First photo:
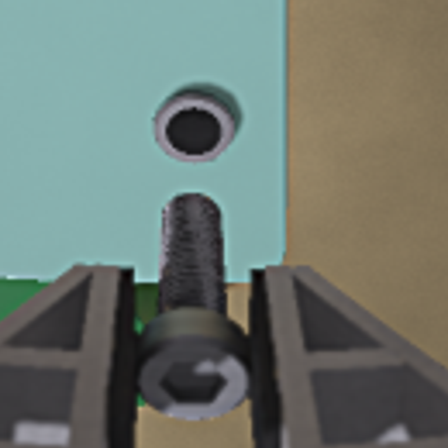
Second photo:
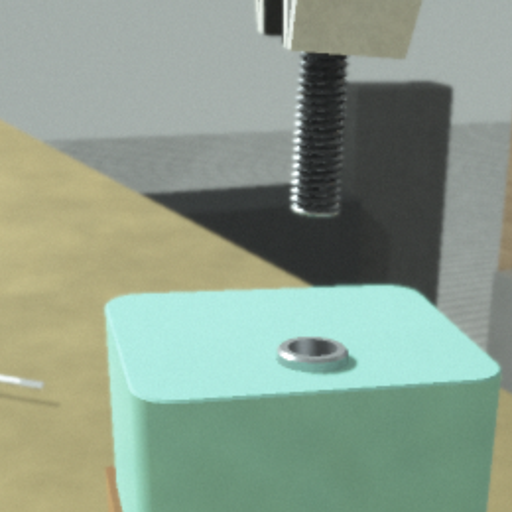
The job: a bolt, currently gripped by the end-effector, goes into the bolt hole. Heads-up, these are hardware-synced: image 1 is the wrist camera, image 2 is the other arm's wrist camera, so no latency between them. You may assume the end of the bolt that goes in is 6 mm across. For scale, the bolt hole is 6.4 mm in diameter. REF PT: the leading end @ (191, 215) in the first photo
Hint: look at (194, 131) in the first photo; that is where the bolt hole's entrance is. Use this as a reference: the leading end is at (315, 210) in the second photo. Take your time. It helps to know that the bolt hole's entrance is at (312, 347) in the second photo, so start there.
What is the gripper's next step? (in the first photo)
It's lined up and straight, so guide it straight in.
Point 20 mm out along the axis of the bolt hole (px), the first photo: (192, 229)
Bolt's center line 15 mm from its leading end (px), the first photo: (192, 303)
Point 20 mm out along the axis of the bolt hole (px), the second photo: (316, 189)
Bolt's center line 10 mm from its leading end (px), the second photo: (320, 125)
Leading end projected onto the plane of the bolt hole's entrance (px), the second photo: (312, 347)
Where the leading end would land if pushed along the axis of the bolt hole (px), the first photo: (193, 132)

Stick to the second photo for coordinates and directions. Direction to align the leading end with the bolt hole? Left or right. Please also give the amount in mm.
0.1 mm right

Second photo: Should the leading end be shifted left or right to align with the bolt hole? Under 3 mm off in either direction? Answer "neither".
neither
